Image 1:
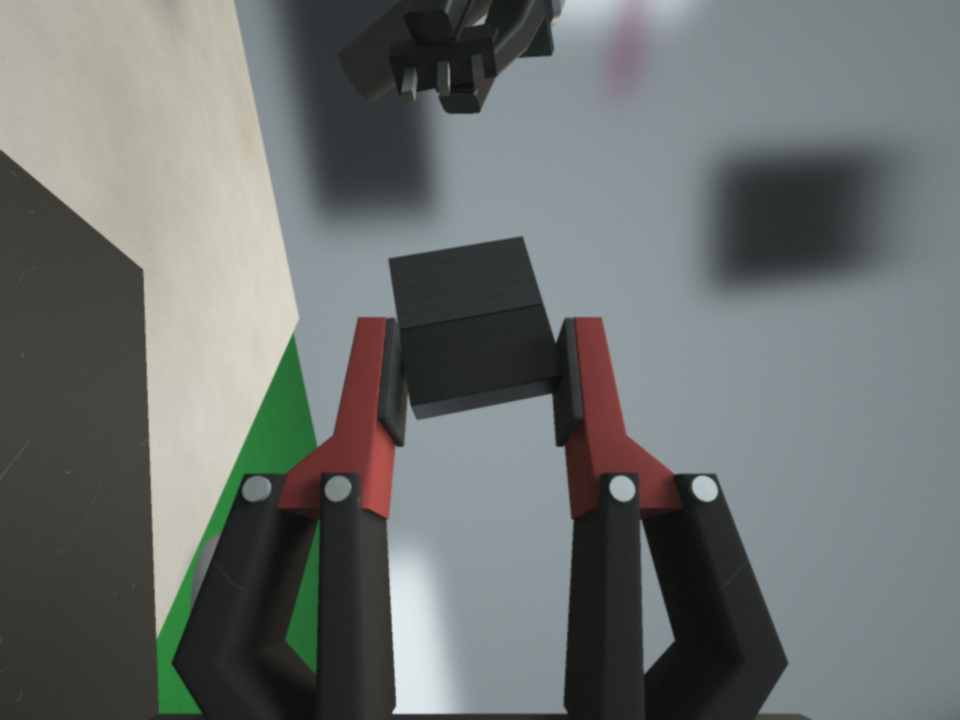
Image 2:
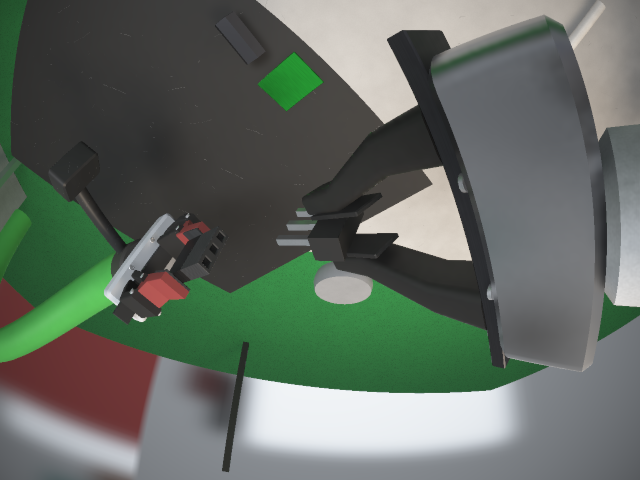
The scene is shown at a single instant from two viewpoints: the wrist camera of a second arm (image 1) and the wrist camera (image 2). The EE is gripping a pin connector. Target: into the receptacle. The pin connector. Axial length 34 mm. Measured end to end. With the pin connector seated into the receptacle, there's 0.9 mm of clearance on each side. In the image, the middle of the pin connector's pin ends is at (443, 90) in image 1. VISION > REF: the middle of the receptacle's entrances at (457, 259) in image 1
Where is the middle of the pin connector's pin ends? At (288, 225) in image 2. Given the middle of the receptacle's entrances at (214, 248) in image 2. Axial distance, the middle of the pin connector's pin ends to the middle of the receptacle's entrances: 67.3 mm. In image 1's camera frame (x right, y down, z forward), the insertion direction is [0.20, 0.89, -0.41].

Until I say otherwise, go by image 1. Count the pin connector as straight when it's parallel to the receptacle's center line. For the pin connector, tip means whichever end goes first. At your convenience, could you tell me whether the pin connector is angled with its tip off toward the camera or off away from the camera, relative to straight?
Toward
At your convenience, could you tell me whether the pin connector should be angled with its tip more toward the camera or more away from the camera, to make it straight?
Away
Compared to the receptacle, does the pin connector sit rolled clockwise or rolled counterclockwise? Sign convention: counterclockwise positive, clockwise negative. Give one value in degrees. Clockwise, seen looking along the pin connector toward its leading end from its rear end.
-7
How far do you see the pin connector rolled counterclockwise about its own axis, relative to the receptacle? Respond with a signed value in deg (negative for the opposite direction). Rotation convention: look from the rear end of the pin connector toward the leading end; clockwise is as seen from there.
-7
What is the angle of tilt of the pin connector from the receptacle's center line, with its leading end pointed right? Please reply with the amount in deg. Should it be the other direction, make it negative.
-7
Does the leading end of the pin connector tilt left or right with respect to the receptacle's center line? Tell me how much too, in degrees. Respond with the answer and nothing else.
Left, 7°
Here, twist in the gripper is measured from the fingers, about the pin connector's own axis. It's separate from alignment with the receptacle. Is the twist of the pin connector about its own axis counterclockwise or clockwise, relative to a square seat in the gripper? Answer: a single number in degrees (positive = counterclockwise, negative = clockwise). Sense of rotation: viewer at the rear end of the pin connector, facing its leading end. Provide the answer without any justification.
10
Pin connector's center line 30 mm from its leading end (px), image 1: (444, 56)
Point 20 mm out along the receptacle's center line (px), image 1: (444, 203)
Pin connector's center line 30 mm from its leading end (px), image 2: (343, 224)
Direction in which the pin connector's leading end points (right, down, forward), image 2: [-0.91, -0.01, 0.42]
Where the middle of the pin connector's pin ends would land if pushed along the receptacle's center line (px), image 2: (208, 256)
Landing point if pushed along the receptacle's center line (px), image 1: (486, 252)
